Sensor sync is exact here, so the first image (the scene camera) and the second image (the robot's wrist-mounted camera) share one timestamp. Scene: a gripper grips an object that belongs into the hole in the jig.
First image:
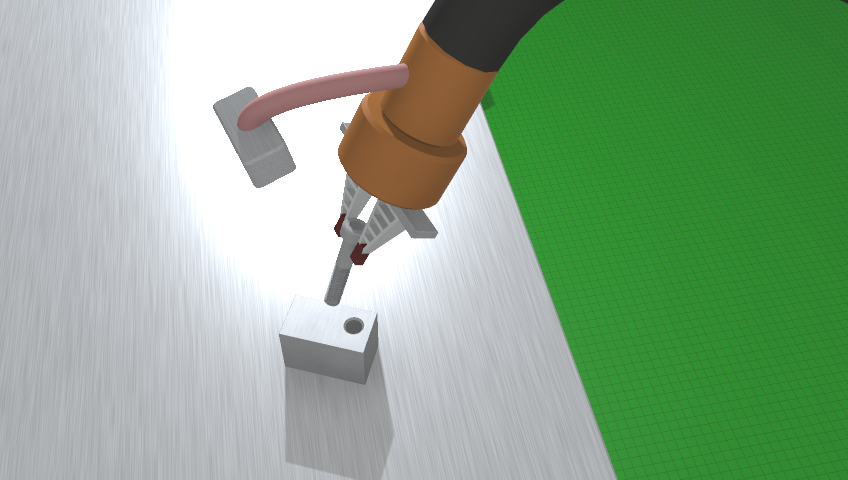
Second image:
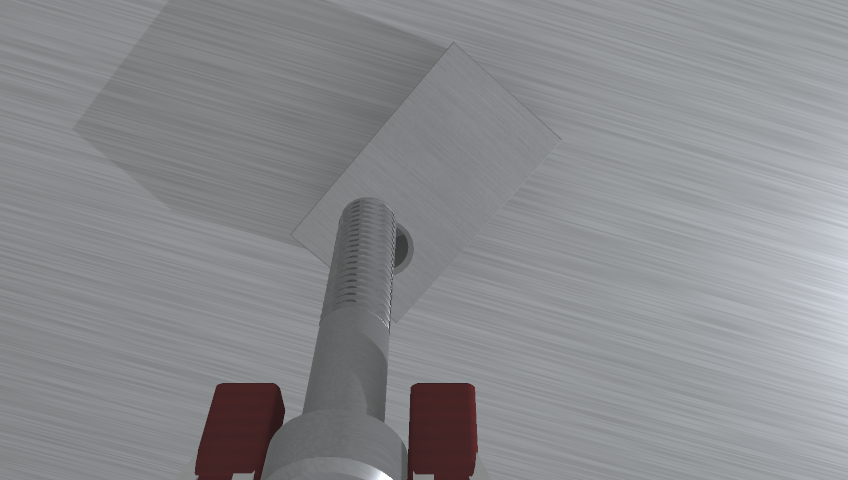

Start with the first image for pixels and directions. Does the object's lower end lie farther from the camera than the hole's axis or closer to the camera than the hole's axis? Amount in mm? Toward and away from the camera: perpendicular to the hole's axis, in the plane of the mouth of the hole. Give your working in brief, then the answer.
The first image: tip at [331, 300], hole at [353, 325]
The second image: tip at [368, 220], hole at [384, 248]
Let g be the gap along the axis, d the offset away from the first image's camera, and s the offset to the right in the first image
s ≈ -14.8 mm
In the first image it looks 19.2 mm out along the axis: 0.56 g + 0.83 d + 0.02 s = 19.2
In the second image it looks -5.0 mm across the axis (right is positive): 1.0 d - 0.01 s = -5.0
Solving: g = 42.4 mm, d = -5.1 mm
Answer: Closer, 5.1 mm

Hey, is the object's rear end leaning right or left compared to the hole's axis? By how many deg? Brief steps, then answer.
Tip at [331, 300]
50 mm back along its center line: [348, 250]
If it were straight, that would be at [327, 257]
The difference has a component of 21.5 px right
At about 1.47 px/mm, that's 21.5 / 1.47 = 14.6 mm
Its rear end leans asin(14.6 / 50) = 17° that way, so its tip points left
Answer: Right, 17°

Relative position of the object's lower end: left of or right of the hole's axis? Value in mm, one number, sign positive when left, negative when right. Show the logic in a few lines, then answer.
Tip at [331, 300], hole at [353, 325]
Gap along the axis ≈ 42.0 mm
Pushed straight in, it lands at [334, 333]
Its miss has a component of 19.5 px left
Scale that way ≈ 1.32 px/mm
Offset = 19.5 / 1.32 = 14.8 mm
Answer: 14.8

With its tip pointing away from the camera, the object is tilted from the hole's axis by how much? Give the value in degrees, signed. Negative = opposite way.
-8
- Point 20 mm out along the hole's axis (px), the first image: [352, 310]
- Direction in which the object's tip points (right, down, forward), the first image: [-0.29, 0.73, 0.61]
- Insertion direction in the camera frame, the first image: [-0.02, 0.64, 0.77]
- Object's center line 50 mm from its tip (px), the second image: [347, 385]
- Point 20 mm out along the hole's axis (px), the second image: [378, 266]
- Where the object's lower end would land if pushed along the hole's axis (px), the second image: [383, 191]

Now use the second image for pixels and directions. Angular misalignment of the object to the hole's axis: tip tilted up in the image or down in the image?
Up

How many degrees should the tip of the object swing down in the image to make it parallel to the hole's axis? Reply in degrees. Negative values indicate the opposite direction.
19
